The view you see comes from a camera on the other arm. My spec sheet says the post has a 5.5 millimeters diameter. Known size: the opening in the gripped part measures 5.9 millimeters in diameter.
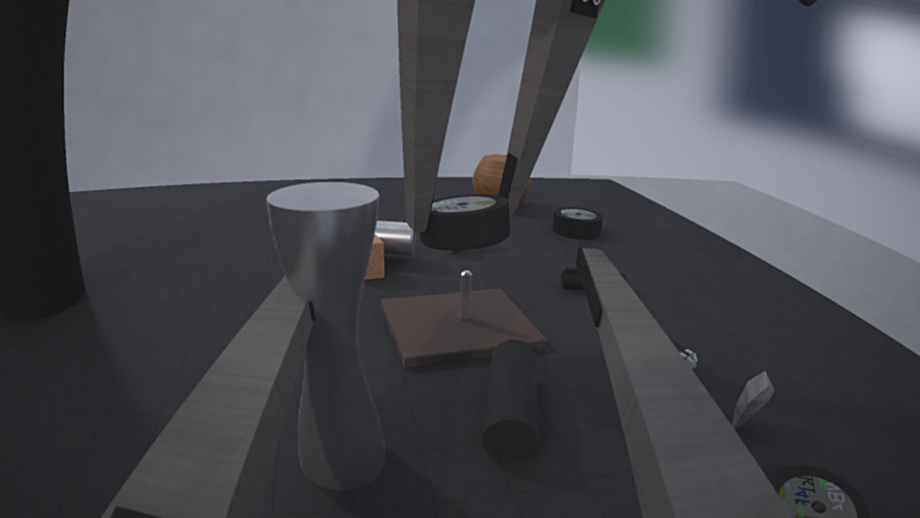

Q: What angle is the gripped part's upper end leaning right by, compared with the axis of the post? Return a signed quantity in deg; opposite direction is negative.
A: -7.8

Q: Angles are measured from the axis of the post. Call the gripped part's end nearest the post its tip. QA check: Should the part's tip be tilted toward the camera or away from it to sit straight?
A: The tip should be tilted 2.8° away from the camera.

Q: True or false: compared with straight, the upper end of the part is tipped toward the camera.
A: False

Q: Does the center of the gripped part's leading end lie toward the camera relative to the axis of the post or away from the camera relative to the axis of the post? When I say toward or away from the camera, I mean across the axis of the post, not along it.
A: Toward

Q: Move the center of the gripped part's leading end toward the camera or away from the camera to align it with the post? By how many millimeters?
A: Away, 7.9 mm
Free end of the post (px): (466, 271)
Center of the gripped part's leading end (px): (465, 237)
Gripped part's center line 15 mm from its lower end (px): (462, 205)
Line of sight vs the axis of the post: 67.2°
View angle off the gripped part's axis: 74.0°
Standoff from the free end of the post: 20.9 mm
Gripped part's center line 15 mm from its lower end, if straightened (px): (467, 206)
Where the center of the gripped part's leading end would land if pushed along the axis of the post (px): (463, 277)
